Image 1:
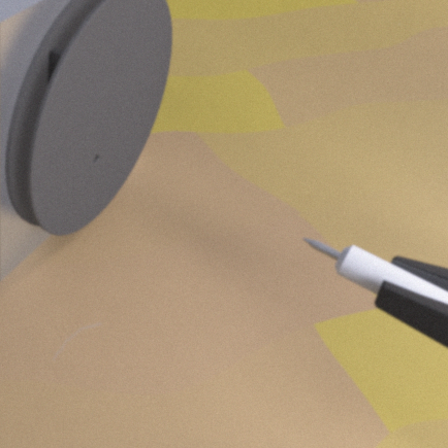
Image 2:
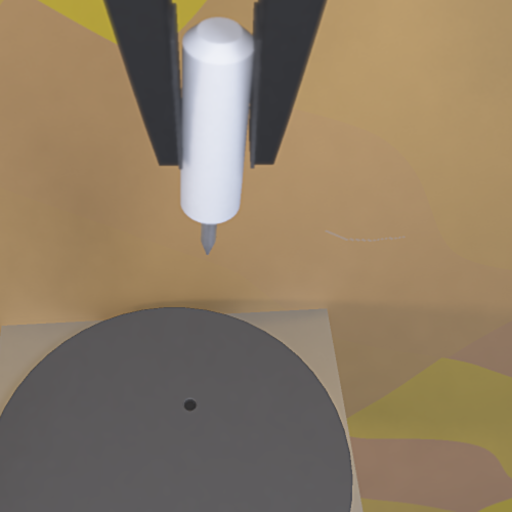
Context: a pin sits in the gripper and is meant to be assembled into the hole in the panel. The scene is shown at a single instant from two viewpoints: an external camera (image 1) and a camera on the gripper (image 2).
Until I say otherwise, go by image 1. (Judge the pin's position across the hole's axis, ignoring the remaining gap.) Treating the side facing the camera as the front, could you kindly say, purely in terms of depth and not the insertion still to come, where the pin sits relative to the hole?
In front of it
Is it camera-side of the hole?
Yes.
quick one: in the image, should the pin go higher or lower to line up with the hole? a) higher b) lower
b
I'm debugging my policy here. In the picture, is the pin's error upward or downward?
Upward
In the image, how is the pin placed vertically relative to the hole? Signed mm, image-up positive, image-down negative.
+3.0 mm
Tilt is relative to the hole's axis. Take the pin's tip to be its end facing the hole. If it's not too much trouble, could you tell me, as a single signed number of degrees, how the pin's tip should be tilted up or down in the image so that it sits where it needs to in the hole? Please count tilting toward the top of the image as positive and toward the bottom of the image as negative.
-4°
